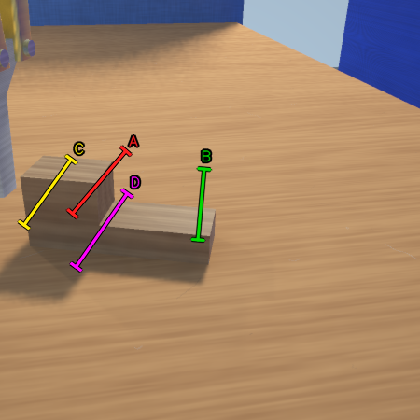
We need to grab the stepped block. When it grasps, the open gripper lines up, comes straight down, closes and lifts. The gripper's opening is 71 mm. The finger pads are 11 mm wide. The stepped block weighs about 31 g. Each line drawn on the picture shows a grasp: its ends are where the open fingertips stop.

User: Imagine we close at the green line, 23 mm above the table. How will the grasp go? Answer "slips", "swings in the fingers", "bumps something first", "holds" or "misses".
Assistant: misses
